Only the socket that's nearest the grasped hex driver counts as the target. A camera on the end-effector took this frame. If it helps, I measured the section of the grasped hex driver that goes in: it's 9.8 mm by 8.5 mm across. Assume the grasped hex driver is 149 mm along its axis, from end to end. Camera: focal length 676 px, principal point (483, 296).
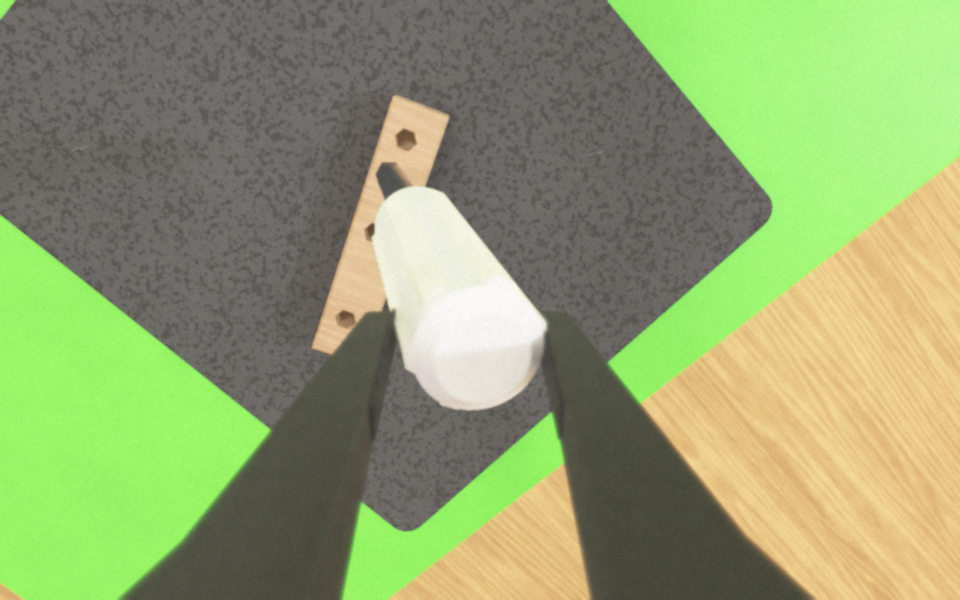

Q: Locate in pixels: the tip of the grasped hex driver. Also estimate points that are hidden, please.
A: (389, 173)

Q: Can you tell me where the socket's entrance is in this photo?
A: (405, 140)

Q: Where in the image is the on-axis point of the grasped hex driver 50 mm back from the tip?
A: (405, 207)

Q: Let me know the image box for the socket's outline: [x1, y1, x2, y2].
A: [394, 129, 416, 151]

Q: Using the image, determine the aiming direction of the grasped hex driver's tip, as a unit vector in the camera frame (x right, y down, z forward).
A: [-0.22, -0.35, 0.91]

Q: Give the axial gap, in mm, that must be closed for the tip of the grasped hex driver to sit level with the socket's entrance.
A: Unclear from nearly end-on: about 64 to 97 mm. A side view would settle it.

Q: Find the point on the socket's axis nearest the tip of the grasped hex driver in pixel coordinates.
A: (393, 160)

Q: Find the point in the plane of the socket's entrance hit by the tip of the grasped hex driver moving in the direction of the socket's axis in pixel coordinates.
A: (402, 150)

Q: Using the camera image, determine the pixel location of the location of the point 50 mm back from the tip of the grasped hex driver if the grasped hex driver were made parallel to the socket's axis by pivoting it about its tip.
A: (374, 198)

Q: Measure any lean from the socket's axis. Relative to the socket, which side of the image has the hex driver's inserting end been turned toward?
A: Left

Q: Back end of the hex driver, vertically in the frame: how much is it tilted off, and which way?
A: 3°, down

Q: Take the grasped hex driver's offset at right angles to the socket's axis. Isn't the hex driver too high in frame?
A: No

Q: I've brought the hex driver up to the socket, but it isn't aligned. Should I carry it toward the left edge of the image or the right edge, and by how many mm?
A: The right edge, 1.6 mm

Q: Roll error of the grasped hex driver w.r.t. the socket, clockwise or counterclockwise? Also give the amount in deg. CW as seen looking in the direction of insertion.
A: Counterclockwise, 20 deg

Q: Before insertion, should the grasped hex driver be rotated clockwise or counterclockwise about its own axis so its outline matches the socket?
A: Clockwise
